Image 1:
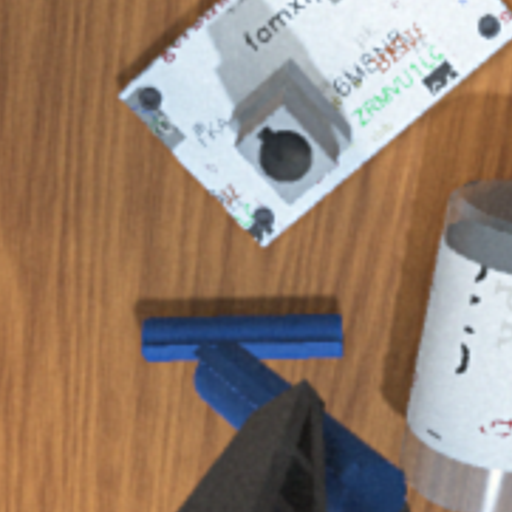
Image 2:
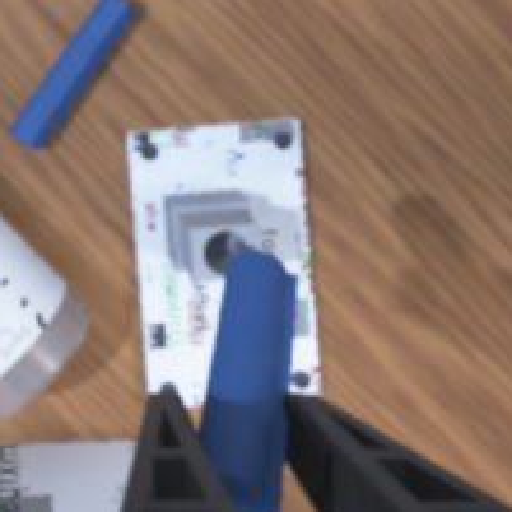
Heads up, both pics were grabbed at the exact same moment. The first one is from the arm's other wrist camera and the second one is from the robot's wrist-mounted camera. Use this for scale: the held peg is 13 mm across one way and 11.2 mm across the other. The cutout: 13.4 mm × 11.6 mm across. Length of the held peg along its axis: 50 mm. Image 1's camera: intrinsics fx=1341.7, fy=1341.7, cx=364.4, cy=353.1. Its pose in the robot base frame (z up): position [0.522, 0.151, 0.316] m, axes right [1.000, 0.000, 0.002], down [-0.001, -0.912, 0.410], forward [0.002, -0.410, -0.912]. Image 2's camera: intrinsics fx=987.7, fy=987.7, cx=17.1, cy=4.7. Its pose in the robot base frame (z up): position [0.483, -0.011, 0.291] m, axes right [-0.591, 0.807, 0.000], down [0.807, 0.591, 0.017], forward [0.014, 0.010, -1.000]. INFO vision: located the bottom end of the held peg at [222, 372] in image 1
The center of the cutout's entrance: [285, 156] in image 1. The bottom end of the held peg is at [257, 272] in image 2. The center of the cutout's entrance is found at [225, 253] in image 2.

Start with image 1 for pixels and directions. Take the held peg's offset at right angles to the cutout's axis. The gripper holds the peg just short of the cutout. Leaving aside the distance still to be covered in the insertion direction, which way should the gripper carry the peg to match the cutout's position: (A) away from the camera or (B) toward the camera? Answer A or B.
B
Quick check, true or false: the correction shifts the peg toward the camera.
True
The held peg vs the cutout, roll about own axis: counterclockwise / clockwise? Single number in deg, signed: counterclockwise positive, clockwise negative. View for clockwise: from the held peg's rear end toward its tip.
-5
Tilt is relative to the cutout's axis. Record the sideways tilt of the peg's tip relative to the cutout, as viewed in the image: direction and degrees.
Left, 30°
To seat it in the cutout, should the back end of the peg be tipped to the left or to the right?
left
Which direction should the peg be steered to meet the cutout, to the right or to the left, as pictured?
It should be steered to the right.
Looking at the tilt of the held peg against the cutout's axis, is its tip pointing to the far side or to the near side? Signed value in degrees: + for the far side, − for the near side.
+8
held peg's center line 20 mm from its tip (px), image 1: [277, 418]
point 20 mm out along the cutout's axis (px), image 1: [280, 184]
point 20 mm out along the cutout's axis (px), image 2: [243, 275]
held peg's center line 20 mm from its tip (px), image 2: [246, 351]
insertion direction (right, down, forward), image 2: [0.00, -0.02, 1.00]
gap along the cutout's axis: 72.0 mm
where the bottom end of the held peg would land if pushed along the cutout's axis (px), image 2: [189, 191]
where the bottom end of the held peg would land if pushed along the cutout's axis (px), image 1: [254, 232]
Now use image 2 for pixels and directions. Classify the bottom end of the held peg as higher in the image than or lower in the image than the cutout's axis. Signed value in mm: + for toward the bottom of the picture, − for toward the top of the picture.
-15.9
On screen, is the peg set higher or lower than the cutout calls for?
higher
